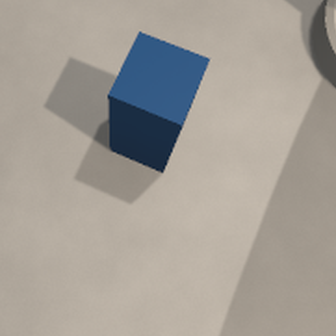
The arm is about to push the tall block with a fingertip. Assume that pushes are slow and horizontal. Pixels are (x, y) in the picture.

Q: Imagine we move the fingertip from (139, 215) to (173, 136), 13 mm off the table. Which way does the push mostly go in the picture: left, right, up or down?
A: up

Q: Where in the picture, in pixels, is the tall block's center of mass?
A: (152, 111)

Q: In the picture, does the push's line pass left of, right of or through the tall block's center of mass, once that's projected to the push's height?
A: Right of it

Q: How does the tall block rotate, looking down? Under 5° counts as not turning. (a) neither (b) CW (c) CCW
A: c
